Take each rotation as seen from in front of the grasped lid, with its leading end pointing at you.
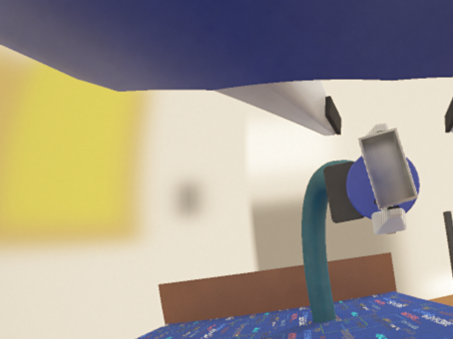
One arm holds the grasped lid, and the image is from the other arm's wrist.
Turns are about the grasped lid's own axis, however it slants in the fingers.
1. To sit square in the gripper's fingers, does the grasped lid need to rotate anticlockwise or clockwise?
clockwise
